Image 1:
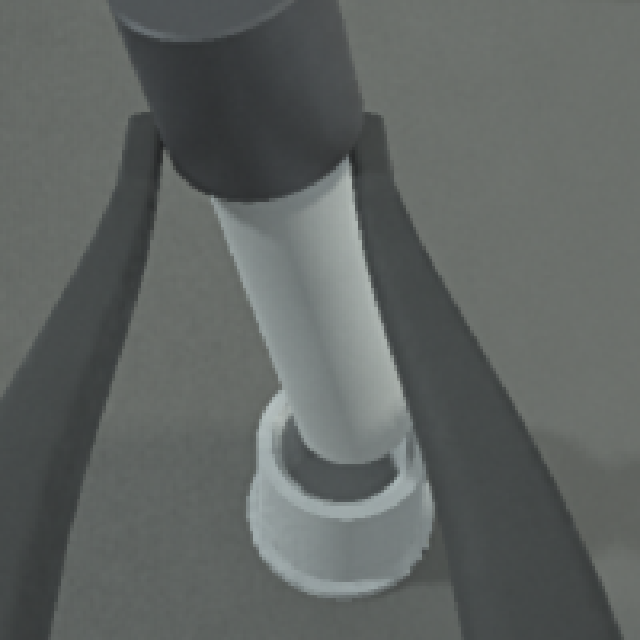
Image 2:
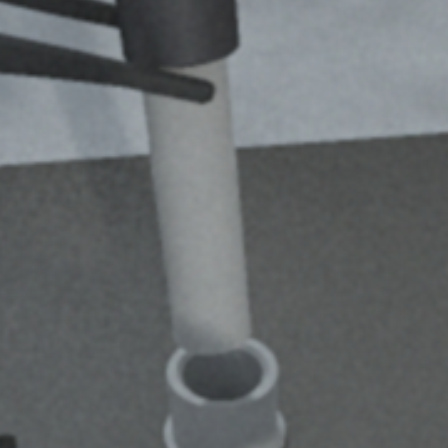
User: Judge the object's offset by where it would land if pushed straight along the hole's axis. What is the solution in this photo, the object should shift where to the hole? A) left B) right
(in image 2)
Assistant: B
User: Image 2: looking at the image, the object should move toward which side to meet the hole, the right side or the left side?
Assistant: the right side
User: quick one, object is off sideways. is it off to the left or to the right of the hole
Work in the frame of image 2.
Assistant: to the left
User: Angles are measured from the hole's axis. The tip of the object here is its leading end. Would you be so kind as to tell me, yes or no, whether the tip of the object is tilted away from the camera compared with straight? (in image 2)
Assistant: No
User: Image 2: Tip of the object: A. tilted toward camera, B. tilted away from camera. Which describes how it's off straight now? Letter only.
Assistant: A
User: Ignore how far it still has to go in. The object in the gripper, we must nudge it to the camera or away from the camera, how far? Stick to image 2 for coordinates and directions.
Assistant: Away from the camera, 1.9 mm.
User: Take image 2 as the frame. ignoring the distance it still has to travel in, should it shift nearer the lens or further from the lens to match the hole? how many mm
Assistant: further from the lens, 1.9 mm
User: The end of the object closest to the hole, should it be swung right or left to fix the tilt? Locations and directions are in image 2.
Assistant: It should be swung left.
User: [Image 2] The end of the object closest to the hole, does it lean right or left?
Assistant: It leans right.
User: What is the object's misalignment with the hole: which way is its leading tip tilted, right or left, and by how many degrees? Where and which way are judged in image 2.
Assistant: Right, 3.3 degrees
